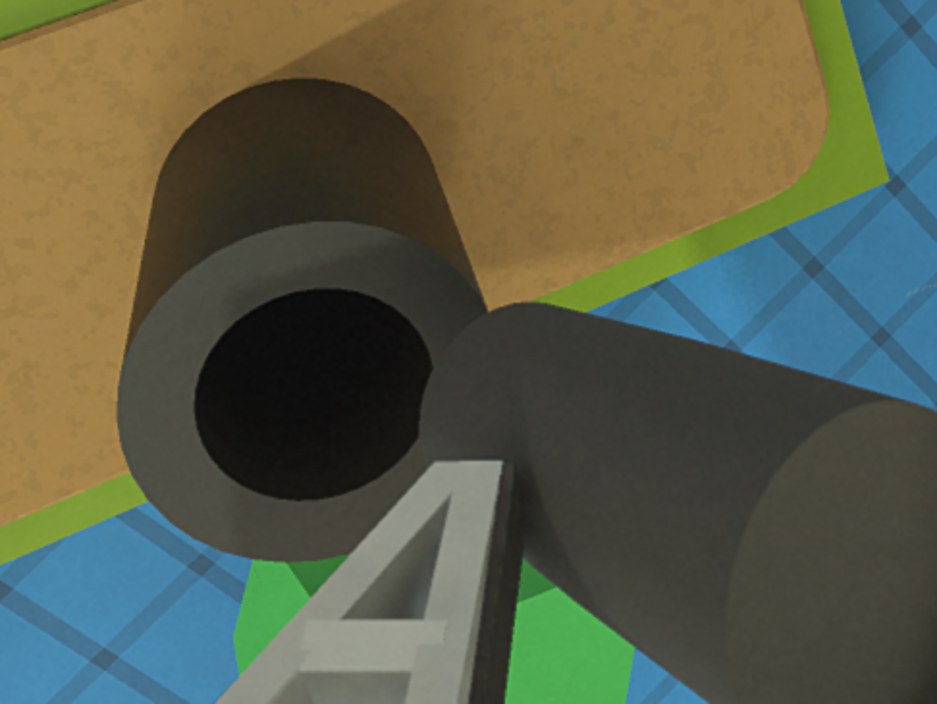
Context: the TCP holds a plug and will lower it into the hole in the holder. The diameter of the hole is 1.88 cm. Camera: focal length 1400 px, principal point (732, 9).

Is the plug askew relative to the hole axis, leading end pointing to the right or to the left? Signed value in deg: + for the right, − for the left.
-19.7

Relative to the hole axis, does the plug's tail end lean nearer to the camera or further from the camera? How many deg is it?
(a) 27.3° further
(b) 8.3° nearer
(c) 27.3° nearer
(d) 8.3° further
b

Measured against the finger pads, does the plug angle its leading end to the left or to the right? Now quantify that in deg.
left, 36.4°

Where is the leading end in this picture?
(518, 407)

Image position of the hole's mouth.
(317, 396)

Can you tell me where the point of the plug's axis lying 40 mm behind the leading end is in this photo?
(862, 578)

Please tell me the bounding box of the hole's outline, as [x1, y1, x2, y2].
[193, 288, 434, 500]

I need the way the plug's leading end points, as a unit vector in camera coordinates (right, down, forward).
[-0.59, 0.00, 0.80]

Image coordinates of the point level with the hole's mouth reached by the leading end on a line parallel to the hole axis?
(497, 350)
